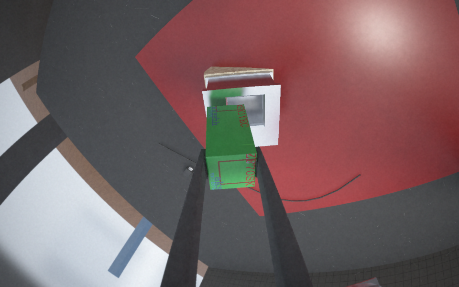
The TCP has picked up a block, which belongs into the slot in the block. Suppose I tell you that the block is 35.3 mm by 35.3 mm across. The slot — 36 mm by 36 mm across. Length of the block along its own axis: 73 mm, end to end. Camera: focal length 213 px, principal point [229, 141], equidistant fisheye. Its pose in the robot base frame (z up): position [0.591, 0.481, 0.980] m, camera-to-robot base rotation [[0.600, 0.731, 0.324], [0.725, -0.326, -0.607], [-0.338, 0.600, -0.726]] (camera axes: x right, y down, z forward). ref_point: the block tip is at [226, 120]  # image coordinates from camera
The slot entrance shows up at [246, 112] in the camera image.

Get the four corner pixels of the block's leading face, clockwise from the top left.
[208, 106], [243, 104], [243, 133], [210, 135]

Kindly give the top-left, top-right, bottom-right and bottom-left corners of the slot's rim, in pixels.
[227, 98], [263, 95], [263, 125], [230, 128]

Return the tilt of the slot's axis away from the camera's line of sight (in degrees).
30

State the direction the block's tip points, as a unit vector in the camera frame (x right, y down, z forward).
[-0.07, -0.62, 0.78]

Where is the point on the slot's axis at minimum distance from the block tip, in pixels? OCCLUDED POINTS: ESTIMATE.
[246, 117]

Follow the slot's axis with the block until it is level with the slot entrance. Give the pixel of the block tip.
[226, 116]

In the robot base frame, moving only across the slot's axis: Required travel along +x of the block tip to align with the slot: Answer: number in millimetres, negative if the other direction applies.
9

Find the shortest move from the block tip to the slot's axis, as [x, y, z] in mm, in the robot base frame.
[9.2, 17.1, -7.5]

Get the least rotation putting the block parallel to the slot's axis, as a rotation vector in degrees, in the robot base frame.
[2, -2, 0]

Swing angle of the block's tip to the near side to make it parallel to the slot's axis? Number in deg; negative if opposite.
-1

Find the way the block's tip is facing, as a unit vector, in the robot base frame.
[-0.24, -0.32, -0.92]

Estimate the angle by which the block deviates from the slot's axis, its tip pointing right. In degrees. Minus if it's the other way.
-3

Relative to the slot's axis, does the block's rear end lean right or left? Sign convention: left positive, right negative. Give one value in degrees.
-3

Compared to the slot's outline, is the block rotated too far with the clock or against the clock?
with

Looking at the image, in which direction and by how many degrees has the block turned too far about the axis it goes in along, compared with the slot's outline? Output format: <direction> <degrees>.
clockwise 3
